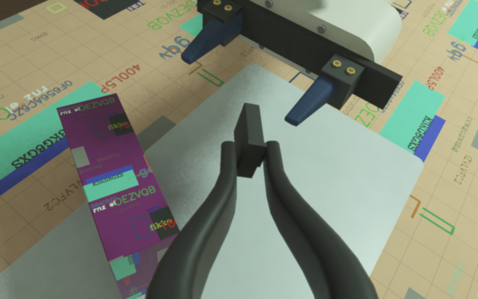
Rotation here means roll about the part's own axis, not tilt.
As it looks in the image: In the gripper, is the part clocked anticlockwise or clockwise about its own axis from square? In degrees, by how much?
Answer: Clockwise, 16°

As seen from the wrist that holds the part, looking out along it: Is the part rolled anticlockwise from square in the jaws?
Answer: No

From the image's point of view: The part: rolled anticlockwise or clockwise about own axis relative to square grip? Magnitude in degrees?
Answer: Clockwise, 16°

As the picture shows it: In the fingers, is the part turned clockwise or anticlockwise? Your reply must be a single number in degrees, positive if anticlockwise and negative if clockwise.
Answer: -16
